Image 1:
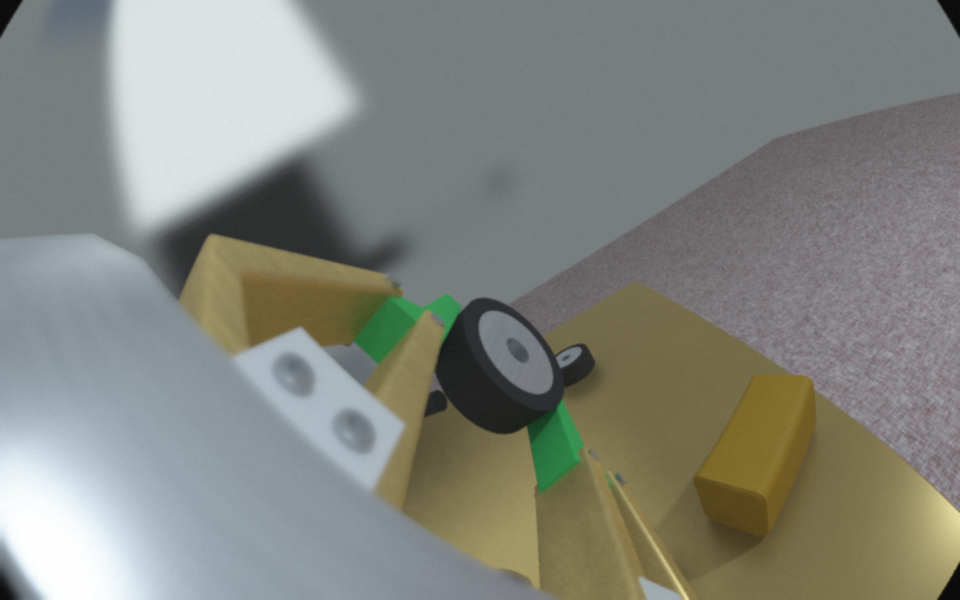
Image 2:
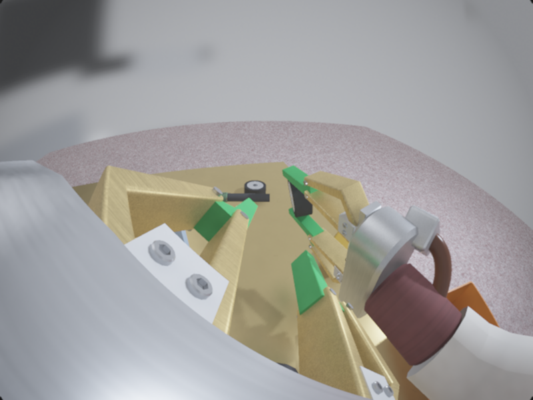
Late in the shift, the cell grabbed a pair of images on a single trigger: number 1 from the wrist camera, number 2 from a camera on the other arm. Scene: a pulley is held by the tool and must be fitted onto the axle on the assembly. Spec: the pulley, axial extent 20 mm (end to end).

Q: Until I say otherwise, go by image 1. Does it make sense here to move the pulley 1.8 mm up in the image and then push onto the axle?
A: Not yet. That move goes the wrong way. Tilt the pulley's tail end 12.8° down in the image and 5.1° away from the camera, pivoting on its leading end. Shift the pulley 1.8 mm down in the image. Then push it straight on.

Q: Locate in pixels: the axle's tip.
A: [440, 400]

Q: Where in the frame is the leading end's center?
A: [484, 377]

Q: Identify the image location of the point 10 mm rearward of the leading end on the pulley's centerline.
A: [500, 364]

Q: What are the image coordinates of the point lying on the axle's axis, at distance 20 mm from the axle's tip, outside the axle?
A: [475, 386]

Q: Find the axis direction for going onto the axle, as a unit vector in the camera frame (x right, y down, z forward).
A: [-0.78, 0.44, 0.45]

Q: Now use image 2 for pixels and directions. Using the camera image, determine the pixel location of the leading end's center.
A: [291, 196]

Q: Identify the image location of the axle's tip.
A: [269, 197]

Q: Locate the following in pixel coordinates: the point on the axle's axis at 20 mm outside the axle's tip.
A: [286, 198]

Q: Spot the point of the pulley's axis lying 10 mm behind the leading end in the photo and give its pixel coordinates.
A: [299, 195]

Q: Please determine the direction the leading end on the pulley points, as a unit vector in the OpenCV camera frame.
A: [-0.98, 0.19, 0.06]

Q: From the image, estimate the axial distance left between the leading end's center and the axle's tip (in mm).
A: 25.9 mm

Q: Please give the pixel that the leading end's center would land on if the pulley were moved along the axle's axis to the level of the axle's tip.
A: [269, 196]

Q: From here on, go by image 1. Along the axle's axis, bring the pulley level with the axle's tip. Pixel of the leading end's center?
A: [438, 396]
